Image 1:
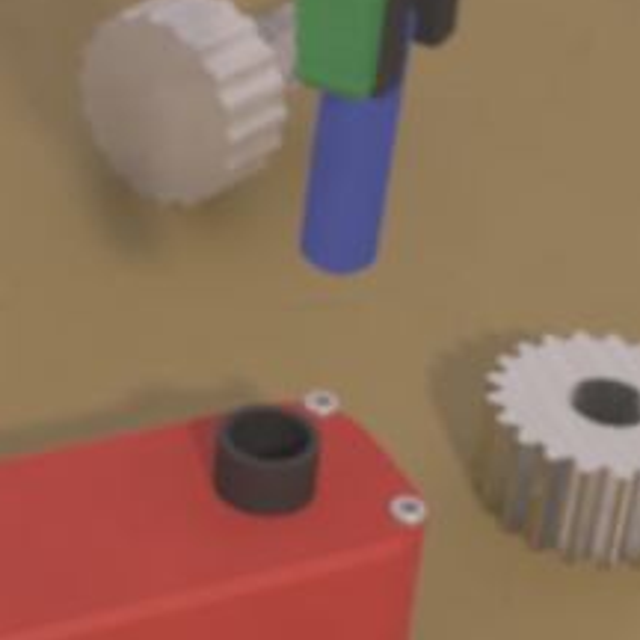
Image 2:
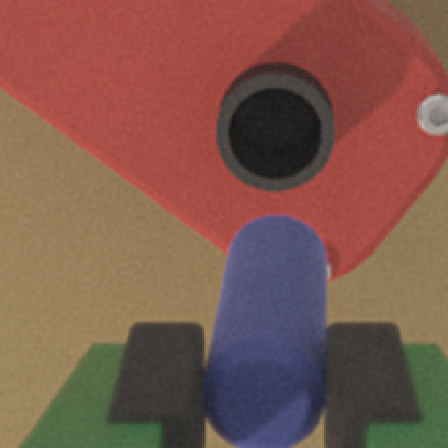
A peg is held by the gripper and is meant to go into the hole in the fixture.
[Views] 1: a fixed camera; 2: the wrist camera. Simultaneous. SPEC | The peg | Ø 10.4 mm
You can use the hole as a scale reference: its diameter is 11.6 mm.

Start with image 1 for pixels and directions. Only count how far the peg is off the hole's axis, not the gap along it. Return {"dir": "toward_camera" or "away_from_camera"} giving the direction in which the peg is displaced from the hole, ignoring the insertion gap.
{"dir": "toward_camera"}
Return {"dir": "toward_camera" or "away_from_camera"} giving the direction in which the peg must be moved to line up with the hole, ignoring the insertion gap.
{"dir": "away_from_camera"}
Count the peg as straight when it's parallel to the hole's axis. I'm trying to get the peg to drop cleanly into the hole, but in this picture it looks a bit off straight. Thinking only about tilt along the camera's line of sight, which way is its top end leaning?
Toward the camera
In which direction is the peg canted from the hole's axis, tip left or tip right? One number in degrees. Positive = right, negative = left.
-1
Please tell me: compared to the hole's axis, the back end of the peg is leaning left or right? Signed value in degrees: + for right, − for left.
+1
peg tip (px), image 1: (336, 258)
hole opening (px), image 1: (269, 435)
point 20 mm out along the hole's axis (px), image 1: (282, 317)
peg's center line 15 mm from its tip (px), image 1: (350, 161)
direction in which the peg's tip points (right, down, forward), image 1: [-0.07, 0.83, 0.55]
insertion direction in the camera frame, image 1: [-0.06, 0.85, 0.52]
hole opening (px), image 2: (275, 133)
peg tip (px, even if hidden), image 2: (277, 258)
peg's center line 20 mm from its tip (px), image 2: (270, 325)
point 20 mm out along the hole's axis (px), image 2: (273, 171)
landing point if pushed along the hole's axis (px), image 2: (279, 186)
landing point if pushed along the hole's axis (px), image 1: (313, 449)
